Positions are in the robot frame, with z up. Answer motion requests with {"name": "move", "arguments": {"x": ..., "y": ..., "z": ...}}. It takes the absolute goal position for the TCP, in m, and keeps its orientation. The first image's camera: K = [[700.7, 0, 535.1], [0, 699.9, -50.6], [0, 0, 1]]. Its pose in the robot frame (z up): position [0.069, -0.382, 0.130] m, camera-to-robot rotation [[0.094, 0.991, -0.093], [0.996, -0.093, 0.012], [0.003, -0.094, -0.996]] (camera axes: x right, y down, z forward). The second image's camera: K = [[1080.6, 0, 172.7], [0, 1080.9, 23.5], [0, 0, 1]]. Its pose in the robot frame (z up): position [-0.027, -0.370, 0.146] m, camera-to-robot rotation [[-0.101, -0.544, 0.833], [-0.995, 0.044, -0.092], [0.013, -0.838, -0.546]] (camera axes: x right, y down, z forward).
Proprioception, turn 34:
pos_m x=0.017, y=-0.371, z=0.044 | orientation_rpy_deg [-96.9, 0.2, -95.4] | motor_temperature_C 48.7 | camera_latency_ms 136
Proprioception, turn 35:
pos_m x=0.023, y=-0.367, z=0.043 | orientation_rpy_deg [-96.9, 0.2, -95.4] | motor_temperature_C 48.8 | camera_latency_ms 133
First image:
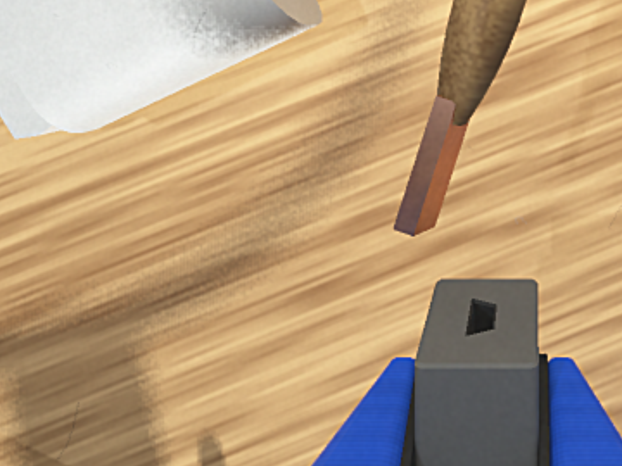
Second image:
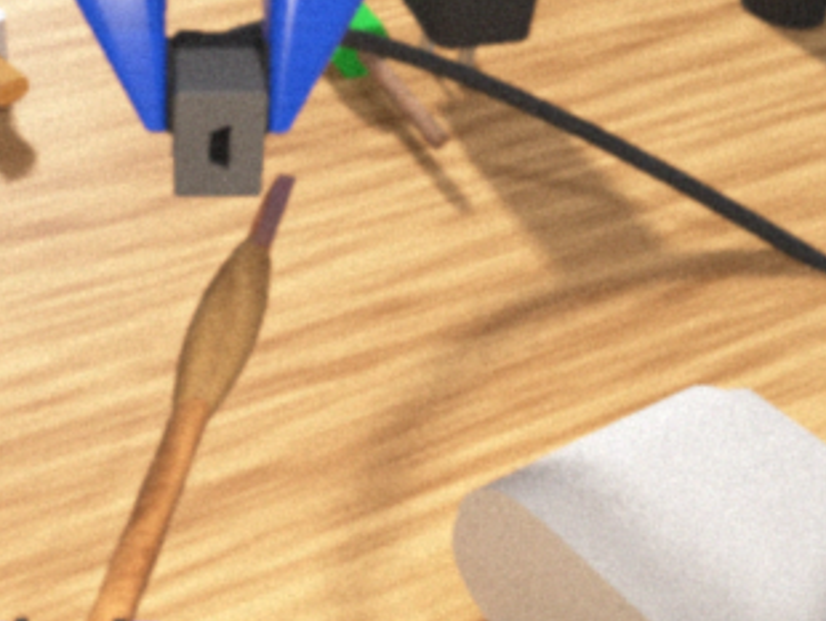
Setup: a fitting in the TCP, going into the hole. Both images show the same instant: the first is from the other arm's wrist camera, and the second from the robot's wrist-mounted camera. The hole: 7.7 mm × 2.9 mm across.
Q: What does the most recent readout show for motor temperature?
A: 48.8 C

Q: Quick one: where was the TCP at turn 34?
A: x=0.017, y=-0.371, z=0.044
